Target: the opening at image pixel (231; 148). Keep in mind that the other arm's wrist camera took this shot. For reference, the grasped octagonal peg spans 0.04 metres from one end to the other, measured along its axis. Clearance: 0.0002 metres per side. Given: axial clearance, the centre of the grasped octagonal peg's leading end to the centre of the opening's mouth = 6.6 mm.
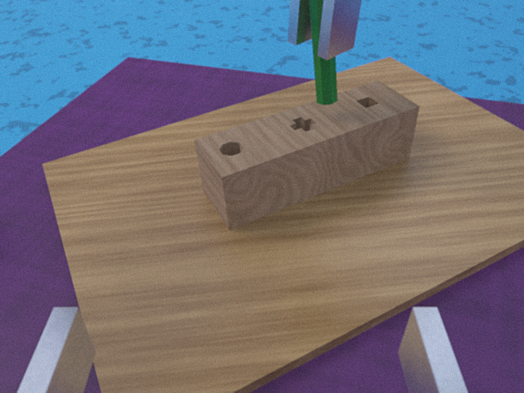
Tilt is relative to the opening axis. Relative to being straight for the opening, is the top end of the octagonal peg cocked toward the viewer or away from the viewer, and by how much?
Away from the viewer, 4.7°

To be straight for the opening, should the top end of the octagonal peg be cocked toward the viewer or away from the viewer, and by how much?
Toward the viewer, 4.7°

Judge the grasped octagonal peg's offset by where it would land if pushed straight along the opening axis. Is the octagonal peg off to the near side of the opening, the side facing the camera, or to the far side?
far

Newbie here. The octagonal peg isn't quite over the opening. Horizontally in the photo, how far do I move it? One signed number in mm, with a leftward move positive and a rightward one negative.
+35 mm

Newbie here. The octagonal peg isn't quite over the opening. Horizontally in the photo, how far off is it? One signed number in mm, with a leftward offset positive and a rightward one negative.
-35 mm

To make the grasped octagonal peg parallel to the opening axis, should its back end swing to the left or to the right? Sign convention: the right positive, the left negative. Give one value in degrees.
+5.0
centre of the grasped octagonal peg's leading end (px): (326, 100)
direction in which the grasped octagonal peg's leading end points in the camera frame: [0.14, 0.79, 0.59]
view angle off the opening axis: 54.9°
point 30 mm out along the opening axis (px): (221, 68)
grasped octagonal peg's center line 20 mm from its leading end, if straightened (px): (329, 47)
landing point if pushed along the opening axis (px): (326, 116)
